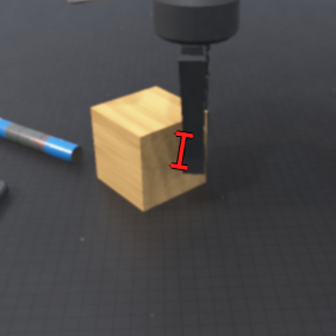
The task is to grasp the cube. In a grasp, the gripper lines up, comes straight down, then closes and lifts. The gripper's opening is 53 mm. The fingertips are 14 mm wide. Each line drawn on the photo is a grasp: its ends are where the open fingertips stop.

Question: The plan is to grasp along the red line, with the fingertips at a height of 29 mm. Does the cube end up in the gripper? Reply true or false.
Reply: false
